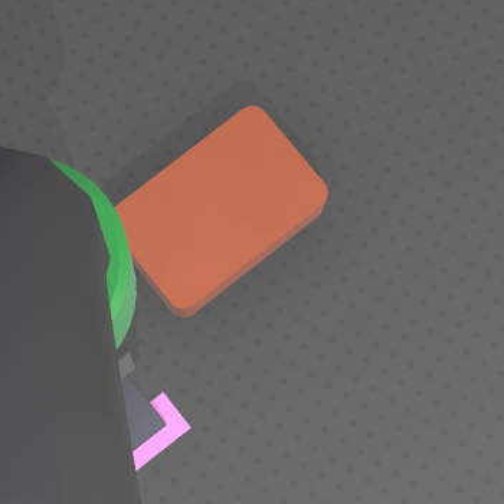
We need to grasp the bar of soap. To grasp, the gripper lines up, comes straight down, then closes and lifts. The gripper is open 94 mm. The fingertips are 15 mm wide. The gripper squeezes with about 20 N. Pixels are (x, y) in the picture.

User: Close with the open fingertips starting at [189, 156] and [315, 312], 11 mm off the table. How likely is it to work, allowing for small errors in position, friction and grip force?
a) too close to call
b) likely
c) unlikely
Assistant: a
